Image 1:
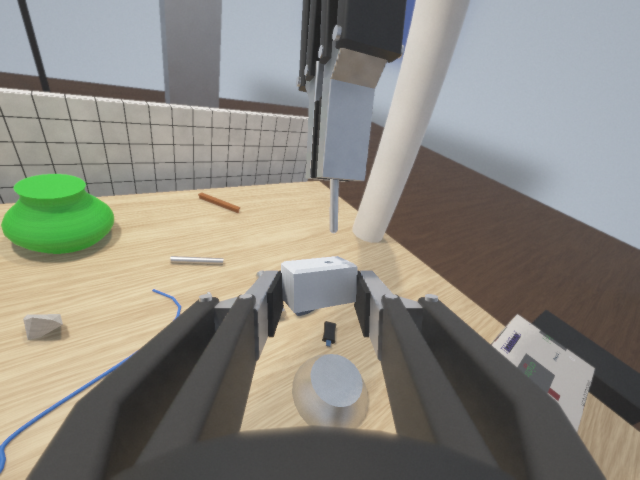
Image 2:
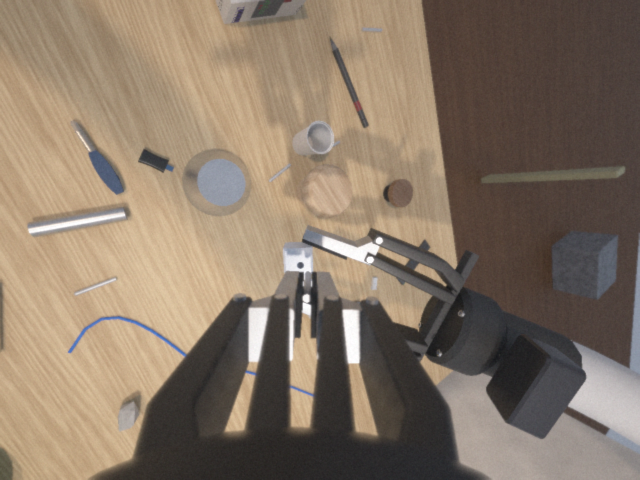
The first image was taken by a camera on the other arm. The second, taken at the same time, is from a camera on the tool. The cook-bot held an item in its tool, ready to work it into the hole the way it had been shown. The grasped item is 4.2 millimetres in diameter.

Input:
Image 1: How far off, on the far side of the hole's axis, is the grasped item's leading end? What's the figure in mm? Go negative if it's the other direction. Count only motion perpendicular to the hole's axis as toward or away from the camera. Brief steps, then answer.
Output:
Image 1: tip at (333, 233), hole at (328, 262)
Image 2: tip at (308, 273), hole at (300, 265)
Let g be the gap along the axis, d the offset away from image 1's camera, and s the offset to the right in image 1
s ≈ 2.1 mm
In image 1 it looks 14.3 mm out along the axis: 0.97 g + 0.25 d = 14.3
In image 2 it looks 5.5 mm across the axis (right is positive): -0.96 d + 0.29 s = 5.5
Solving: g = 16.1 mm, d = -5.1 mm
Final answer: -5.1
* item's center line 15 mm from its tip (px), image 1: (334, 202)
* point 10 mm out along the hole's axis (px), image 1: (329, 243)
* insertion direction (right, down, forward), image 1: [-0.01, 0.98, 0.17]
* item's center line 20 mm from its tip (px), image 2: (307, 284)
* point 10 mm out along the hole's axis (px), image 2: (299, 270)
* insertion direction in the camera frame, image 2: [-0.03, -0.21, 0.98]
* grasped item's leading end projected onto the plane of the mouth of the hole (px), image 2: (308, 265)
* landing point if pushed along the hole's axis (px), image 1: (333, 264)
